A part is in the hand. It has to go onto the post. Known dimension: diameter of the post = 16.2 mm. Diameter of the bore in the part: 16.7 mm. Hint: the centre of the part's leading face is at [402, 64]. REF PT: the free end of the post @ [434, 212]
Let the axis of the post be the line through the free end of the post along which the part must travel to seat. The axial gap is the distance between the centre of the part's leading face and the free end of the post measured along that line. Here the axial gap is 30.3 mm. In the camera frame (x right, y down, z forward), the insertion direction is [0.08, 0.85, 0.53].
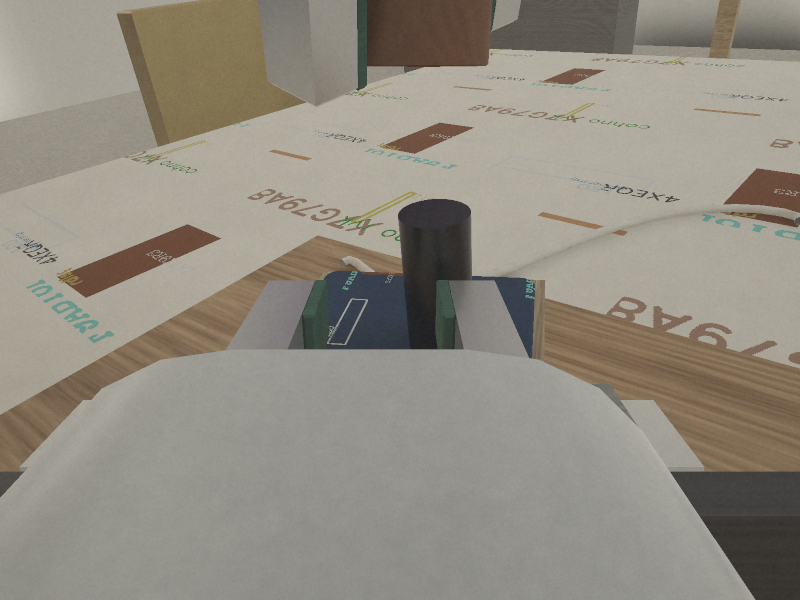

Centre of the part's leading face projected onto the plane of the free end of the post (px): [413, 206]
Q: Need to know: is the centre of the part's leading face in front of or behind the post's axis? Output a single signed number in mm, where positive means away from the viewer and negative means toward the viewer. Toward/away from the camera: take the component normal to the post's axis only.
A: 4.5
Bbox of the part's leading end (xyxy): [317, 63, 488, 66]
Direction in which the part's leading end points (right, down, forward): [0.00, 0.92, 0.40]
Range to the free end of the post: 12.6 cm
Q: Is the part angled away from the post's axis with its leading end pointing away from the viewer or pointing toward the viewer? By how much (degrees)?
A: Toward, 8°
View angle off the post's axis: 67°
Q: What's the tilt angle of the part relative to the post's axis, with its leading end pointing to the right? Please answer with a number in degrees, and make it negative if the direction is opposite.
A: -5
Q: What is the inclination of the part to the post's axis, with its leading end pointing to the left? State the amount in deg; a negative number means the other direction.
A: 5
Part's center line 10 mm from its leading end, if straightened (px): [398, 8]
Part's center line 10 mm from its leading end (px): [403, 8]
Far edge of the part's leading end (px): [403, 63]
